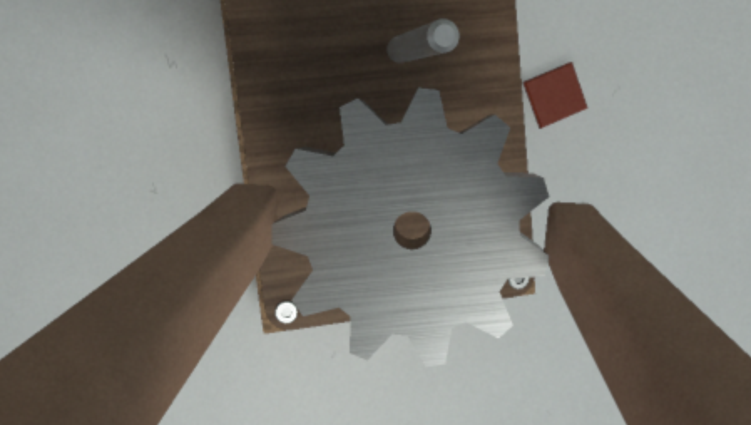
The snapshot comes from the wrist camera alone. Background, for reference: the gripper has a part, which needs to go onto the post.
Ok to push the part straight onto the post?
No. Swing the part's tail end 12° to the right, pivoting on its leading end. Move the part 8.0 mm to the right and 37.7 mm toward the top of the picture. Then slide it straight on.
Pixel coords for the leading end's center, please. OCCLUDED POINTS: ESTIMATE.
[412, 221]
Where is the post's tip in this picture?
[444, 35]
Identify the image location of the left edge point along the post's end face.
[433, 35]
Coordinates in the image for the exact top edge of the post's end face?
[444, 24]
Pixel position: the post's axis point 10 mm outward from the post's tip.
[456, 31]
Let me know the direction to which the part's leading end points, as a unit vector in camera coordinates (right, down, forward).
[0.00, -0.13, 0.99]
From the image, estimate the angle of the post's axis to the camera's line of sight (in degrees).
15°
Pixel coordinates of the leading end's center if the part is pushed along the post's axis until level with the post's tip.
[407, 217]
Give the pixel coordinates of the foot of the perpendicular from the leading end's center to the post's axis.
[451, 33]
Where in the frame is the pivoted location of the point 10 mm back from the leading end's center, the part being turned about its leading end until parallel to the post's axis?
[423, 228]
